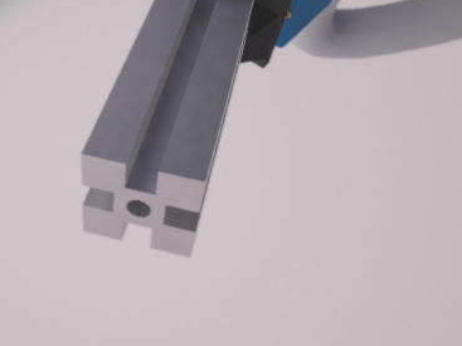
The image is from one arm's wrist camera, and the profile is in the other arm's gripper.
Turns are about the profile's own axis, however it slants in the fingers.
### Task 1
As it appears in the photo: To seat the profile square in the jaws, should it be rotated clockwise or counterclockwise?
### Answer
clockwise
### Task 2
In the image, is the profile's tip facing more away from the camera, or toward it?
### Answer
toward
